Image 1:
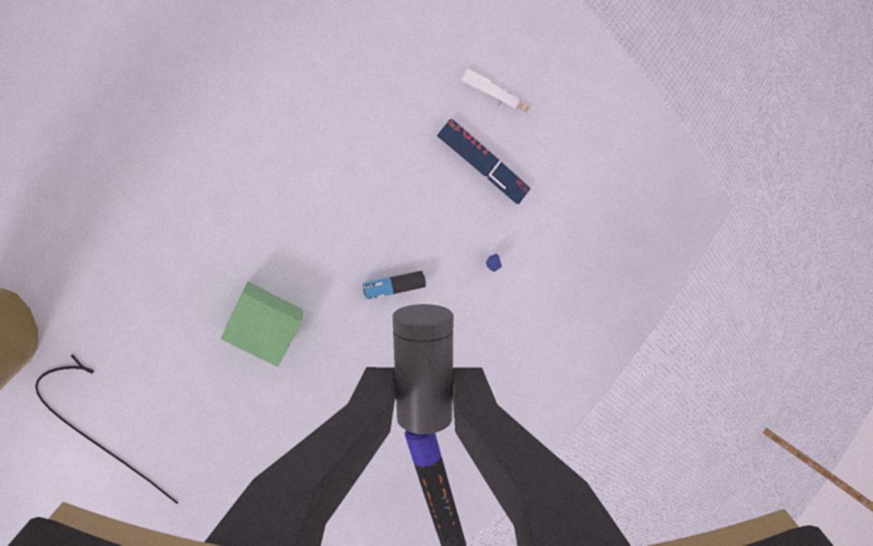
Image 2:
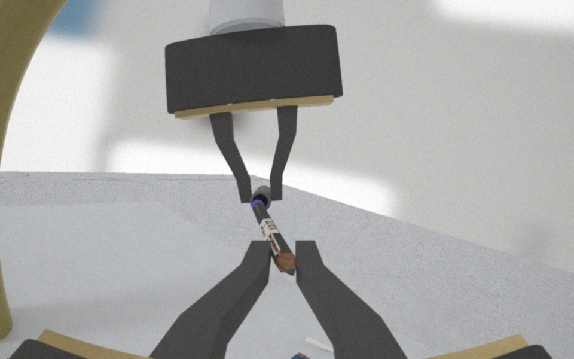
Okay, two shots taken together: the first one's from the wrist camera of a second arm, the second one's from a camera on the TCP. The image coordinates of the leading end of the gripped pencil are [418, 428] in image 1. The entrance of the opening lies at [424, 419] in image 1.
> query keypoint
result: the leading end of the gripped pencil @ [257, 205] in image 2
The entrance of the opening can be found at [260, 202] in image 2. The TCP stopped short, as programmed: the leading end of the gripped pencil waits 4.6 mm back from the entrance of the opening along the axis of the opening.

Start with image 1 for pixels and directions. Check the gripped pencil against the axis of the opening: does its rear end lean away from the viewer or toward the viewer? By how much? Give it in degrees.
0 degrees
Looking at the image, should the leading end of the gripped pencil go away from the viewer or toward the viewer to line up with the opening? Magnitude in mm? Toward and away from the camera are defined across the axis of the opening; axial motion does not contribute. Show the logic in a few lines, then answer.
Image 1: leading end at [418, 428], opening at [424, 419]
Image 2: leading end at [257, 205], opening at [260, 202]
Let g be the gap along the axis, d the offset away from image 1's camera, and s the offset to the right in image 1
s ≈ -1.9 mm
In image 1 it looks 2.9 mm out along the axis: 0.84 g - 0.55 d = 2.9
In image 2 it looks 3.6 mm out along the axis: 0.22 g + 0.84 d - 0.5 s = 3.6
Solving: g = 4.7 mm, d = 1.9 mm
=> Toward, 1.9 mm
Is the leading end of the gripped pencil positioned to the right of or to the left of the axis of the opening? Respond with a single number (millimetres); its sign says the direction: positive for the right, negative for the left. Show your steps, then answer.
Leading end at [418, 428], opening at [424, 419]
Gap along the axis ≈ 4.6 mm
Pushed straight in, it lands at [418, 416]
Its miss has a component of 6.4 px to the left
Scale that way ≈ 3.28 px/mm
Offset = 6.4 / 3.28 = 2.0 mm
=> -2.0
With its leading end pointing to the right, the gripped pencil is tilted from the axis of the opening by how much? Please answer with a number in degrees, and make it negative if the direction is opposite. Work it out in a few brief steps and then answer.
Leading end at [418, 428]
50 mm back along its center line: [449, 531]
If it were straight, that would be at [421, 534]
The difference has a component of 28.0 px to the right
At about 2.7 px/mm, that's 28.0 / 2.7 = 10.4 mm
Its rear end leans asin(10.4 / 50) = 12° that way, so its leading end points to the left
=> -12
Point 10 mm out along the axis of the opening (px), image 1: [425, 445]
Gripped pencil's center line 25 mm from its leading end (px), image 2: [260, 212]
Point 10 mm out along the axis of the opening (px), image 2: [258, 204]
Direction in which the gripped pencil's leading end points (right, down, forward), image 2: [-0.20, -0.11, 0.97]
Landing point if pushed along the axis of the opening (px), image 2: [257, 204]
